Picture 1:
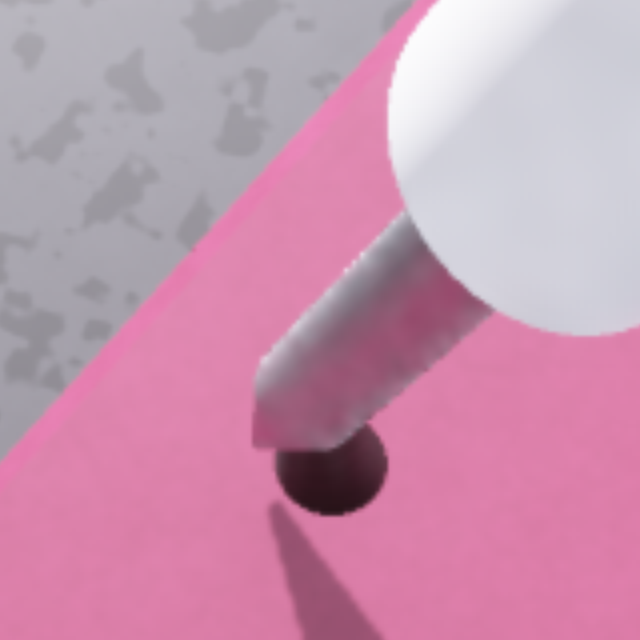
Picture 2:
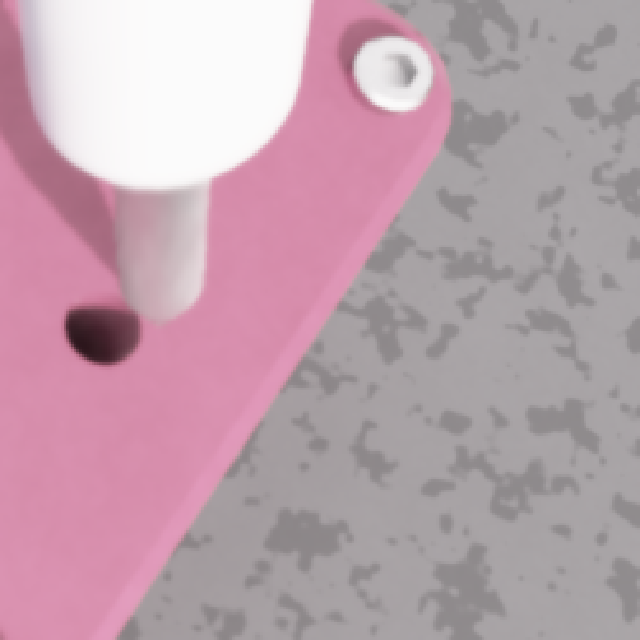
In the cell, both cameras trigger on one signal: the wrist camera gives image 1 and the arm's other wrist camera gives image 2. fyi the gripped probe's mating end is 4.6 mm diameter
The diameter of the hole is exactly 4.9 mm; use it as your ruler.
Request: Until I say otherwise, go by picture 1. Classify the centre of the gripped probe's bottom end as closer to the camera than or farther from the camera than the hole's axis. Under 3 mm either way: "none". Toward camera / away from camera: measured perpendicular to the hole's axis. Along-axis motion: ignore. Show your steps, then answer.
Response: Picture 1: leading end at (259, 442), hole at (331, 462)
Picture 2: leading end at (160, 322), hole at (102, 328)
Let g be the gap along the axis, d the offset away from picture 1's camera, and s the offset to the right in picture 1
s ≈ -3.0 mm
In picture 1 it looks 0.9 mm out along the axis: 0.4 g + 0.92 d + 0.03 s = 0.9
In picture 2 it looks 2.8 mm out along the axis: 0.41 g - 0.5 d - 0.76 s = 2.8
Solving: g = 1.7 mm, d = 0.3 mm
Answer: none
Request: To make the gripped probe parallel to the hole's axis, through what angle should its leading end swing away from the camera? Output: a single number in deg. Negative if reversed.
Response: -8
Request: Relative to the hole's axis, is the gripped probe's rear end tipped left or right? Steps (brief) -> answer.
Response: Leading end at (259, 442)
30 mm back along its center line: (529, 185)
If it were straight, that would be at (217, 46)
The difference has a component of 302.7 px right
At about 31.44 px/mm, that's 302.7 / 31.44 = 9.6 mm
Its rear end leans asin(9.6 / 30) = 19° that way, so its leading end points left
Answer: Right
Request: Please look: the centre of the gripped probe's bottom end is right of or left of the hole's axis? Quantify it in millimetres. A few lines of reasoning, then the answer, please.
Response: Leading end at (259, 442), hole at (331, 462)
Gap along the axis ≈ 1.6 mm
Pushed straight in, it lands at (261, 457)
Its miss has a component of 69.3 px left
Scale that way ≈ 23.2 px/mm
Offset = 69.3 / 23.2 = 3.0 mm
Answer: Left, 3.0 mm
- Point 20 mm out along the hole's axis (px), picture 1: (321, 237)
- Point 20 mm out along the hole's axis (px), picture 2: (231, 222)
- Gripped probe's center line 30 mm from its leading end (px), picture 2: (161, 96)
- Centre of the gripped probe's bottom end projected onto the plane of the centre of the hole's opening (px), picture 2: (150, 329)
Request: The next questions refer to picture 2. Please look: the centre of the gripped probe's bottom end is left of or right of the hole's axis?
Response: Right
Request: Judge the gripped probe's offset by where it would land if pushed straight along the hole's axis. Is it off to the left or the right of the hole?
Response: right
